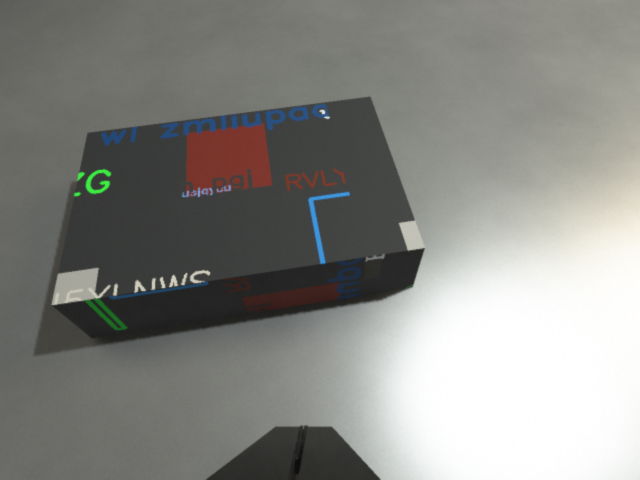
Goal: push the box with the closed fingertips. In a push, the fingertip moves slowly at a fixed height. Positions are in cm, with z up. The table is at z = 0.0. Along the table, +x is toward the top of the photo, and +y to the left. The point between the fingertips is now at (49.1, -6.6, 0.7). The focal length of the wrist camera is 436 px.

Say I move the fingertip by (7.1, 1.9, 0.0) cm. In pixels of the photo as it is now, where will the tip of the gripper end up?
(263, 256)

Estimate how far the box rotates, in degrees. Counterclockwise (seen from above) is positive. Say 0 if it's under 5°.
0

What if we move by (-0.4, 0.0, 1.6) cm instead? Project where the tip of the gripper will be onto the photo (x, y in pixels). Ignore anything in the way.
(300, 435)

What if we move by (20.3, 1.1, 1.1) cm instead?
(290, 53)
